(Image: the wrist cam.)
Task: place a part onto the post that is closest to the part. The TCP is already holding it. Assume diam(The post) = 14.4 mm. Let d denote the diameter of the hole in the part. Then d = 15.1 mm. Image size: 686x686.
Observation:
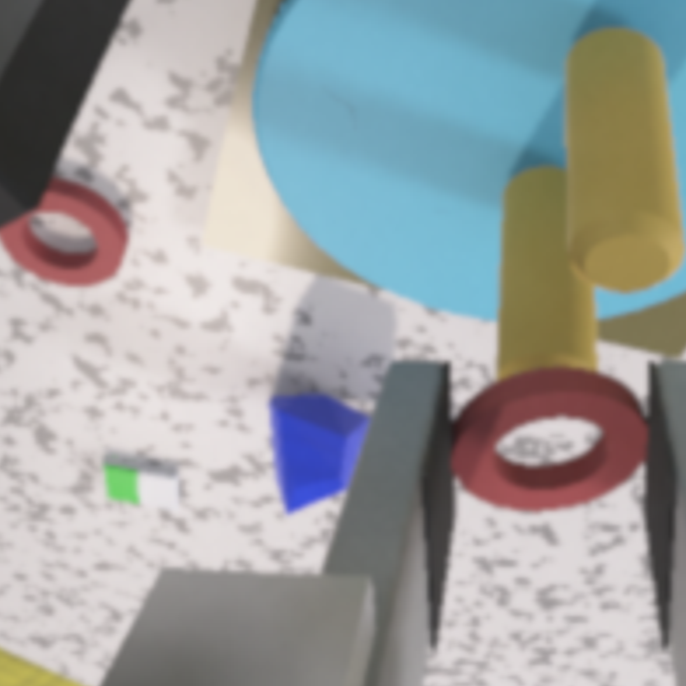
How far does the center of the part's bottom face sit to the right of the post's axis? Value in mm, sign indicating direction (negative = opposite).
0.0

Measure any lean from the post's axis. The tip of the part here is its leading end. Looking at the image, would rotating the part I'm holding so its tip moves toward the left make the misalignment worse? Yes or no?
Yes

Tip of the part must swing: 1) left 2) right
2

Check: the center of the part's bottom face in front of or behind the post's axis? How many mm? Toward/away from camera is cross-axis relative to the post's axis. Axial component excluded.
6.0 mm in front

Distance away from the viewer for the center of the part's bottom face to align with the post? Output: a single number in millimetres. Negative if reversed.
6.0

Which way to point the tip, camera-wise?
Toward the camera.

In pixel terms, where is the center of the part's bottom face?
(547, 429)

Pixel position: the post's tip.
(546, 396)

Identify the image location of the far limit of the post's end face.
(546, 418)

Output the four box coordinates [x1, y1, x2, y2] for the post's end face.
[509, 373, 584, 418]

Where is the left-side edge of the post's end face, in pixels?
(509, 396)

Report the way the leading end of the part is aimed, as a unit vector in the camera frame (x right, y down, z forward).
[-0.13, -0.68, 0.72]

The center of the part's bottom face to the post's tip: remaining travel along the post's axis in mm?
9.7 mm

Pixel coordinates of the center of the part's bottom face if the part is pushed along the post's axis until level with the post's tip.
(547, 370)
